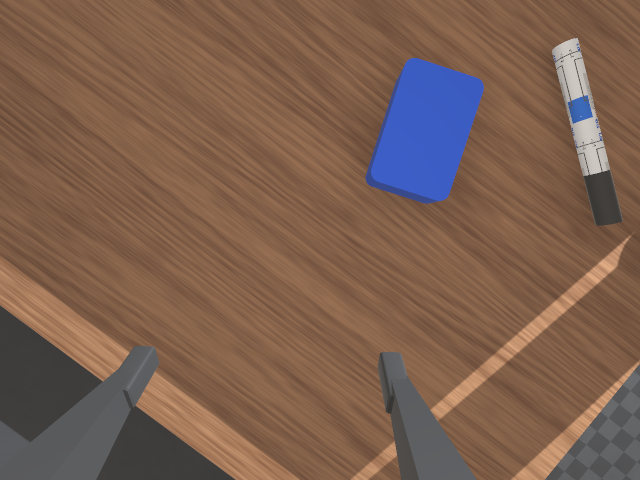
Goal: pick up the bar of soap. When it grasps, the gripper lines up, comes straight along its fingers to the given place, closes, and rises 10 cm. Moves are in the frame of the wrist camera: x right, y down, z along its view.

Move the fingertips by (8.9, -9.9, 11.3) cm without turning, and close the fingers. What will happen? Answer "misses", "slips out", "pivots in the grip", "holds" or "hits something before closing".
holds

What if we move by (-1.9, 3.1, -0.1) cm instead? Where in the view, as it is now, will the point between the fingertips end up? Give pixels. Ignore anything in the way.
(217, 441)

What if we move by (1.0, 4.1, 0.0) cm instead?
(294, 462)

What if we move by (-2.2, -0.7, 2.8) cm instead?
(231, 321)

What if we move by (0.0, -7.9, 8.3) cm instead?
(289, 188)
